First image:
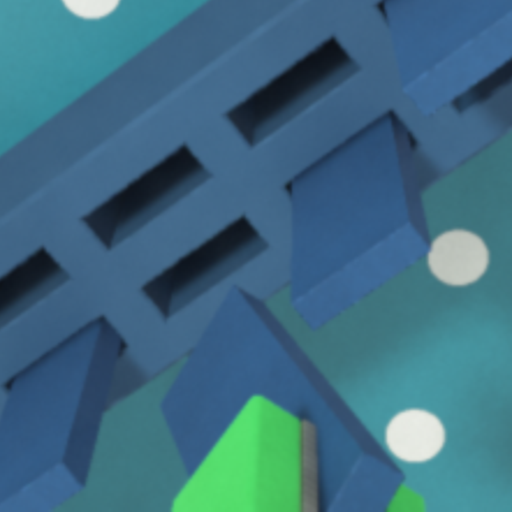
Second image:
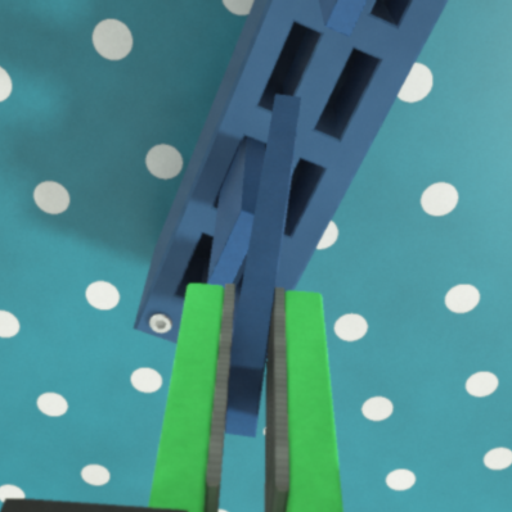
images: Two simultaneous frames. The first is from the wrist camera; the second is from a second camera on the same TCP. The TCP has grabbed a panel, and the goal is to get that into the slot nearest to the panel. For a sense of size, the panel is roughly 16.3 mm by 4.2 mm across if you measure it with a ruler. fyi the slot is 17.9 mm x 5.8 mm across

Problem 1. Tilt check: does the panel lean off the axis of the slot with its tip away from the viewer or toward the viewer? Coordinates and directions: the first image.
Away
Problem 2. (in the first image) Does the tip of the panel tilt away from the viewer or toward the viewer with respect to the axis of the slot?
Away
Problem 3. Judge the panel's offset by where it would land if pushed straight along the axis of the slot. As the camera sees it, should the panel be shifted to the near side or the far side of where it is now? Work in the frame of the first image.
the far side
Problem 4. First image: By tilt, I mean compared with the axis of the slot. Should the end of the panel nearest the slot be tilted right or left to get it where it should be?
right
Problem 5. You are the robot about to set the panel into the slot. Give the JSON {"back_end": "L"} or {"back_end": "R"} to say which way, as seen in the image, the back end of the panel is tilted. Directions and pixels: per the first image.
{"back_end": "R"}
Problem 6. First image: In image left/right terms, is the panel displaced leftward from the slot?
No
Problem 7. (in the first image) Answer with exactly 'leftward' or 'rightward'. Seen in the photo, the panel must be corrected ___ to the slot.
leftward
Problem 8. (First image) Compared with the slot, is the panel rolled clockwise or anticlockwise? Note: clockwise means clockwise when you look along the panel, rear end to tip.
Anticlockwise
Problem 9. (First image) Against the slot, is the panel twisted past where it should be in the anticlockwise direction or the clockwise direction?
anticlockwise
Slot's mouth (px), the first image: (204, 269)
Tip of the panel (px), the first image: (211, 352)
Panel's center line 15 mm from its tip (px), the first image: (235, 393)
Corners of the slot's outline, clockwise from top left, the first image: (140, 289), (243, 216), (269, 248), (166, 320)
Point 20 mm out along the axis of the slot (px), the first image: (193, 342)
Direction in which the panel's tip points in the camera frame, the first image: [-0.18, -0.01, 0.98]
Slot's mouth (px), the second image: (288, 70)
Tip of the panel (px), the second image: (284, 134)
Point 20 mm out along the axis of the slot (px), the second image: (290, 103)
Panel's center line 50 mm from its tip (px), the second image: (247, 373)
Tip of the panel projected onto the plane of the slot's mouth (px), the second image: (282, 87)
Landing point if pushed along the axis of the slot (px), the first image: (223, 253)
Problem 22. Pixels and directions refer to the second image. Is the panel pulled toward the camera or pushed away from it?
pushed
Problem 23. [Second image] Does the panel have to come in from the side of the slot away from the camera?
Yes
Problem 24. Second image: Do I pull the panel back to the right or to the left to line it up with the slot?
right
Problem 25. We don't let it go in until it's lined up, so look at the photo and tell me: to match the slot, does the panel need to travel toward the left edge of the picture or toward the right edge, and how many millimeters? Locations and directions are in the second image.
Toward the right edge, 1.3 mm
